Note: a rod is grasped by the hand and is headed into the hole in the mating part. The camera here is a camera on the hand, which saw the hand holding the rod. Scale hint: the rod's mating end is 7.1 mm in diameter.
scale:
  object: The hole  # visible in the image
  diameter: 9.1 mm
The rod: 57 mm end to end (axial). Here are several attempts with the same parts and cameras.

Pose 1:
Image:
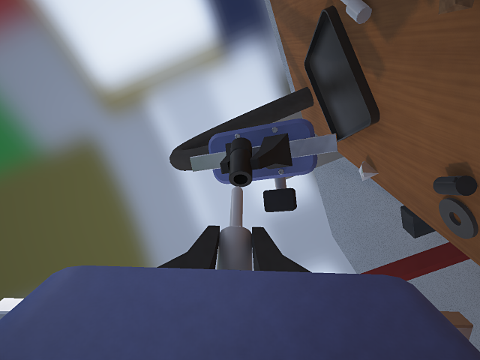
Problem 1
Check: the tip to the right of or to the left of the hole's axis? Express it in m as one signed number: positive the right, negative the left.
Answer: -0.0019

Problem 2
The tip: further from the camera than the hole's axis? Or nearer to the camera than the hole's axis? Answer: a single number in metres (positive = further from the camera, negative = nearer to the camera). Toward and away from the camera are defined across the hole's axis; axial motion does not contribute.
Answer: -0.0010

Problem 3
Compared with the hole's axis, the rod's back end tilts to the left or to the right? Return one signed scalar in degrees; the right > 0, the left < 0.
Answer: 0
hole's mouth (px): (240, 179)
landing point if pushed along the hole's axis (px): (237, 178)
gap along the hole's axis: 0.0083 m

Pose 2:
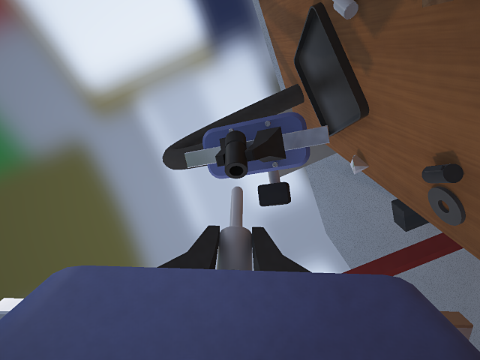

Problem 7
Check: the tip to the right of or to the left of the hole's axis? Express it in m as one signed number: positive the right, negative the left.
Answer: 0.0005

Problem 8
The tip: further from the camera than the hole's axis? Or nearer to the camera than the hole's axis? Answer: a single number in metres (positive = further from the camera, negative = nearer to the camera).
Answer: 0.0004

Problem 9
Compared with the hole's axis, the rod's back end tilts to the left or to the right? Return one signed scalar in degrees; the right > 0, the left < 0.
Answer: -2
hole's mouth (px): (236, 171)
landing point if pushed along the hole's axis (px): (237, 171)
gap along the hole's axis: 0.0144 m

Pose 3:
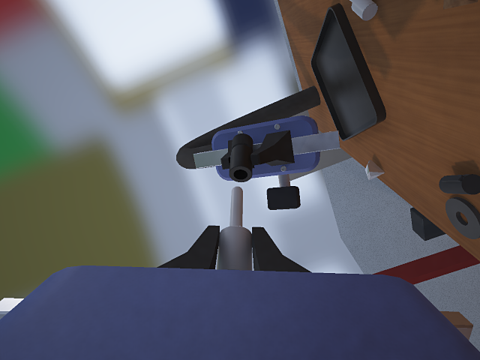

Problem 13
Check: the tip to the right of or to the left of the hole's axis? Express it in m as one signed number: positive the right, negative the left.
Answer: -0.0015

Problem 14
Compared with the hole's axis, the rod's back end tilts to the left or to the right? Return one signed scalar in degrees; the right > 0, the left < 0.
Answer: 2
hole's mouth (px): (240, 174)
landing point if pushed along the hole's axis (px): (238, 174)
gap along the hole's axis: 0.0116 m

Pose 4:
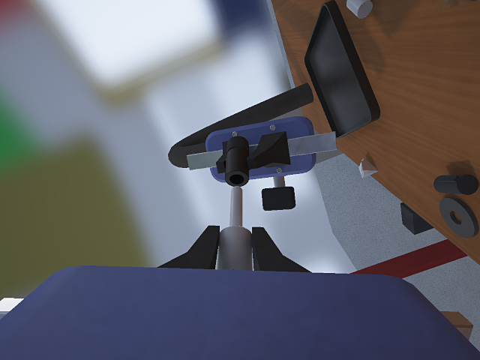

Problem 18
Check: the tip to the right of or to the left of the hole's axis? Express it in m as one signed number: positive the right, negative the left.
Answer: 0.0003

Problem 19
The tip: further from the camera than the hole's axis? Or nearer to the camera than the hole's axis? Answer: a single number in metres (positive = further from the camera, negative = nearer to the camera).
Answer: 0.0013

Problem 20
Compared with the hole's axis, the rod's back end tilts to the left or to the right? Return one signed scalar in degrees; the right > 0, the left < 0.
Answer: 0
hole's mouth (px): (236, 179)
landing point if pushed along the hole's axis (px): (237, 180)
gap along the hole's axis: 0.0055 m

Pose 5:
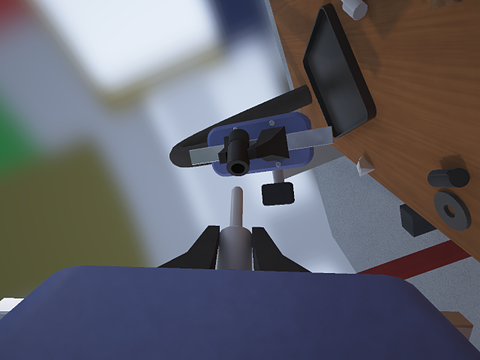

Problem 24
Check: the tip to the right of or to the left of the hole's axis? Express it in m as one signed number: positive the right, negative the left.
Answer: 0.0000

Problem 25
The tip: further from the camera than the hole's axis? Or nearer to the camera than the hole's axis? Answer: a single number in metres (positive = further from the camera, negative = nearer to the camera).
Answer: 0.0000

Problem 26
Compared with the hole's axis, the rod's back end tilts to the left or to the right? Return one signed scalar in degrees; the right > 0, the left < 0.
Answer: 0
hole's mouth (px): (238, 168)
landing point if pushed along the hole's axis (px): (238, 168)
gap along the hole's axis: 0.0171 m
